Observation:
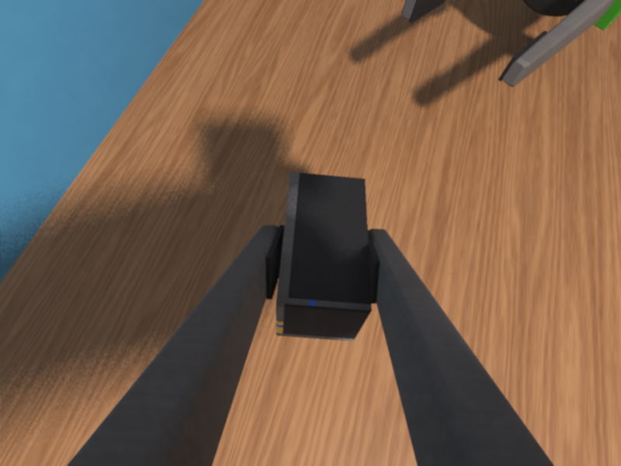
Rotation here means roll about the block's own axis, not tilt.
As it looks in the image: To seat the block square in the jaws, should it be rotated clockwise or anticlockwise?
Anticlockwise
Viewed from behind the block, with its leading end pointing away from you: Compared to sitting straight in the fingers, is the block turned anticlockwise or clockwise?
Clockwise
